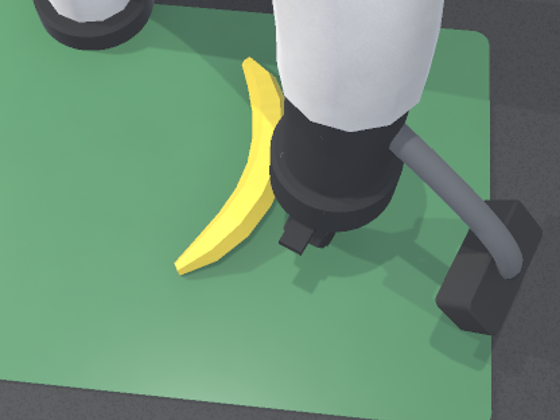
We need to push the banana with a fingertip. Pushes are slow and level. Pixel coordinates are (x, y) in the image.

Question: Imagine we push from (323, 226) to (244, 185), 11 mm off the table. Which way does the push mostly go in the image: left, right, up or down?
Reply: left

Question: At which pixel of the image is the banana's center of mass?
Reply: (253, 165)

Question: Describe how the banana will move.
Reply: It slides, and turns clockwise by about 20° (seen from above).
